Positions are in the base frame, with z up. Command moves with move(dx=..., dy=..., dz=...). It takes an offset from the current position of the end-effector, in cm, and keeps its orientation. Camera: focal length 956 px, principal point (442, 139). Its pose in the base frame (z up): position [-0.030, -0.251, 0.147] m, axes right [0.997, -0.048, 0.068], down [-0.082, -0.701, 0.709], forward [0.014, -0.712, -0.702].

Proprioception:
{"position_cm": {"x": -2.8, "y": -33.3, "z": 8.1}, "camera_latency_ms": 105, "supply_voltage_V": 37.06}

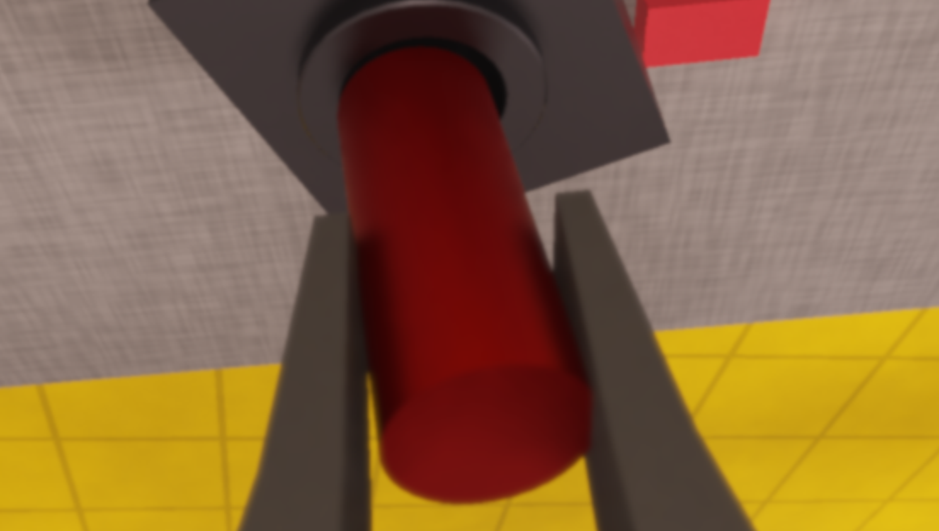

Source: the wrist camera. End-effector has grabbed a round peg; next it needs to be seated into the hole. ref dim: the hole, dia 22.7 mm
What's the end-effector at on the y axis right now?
-33.3
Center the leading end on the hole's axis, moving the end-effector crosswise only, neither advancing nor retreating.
move(dx=0.1, dy=0.0, dz=0.0)
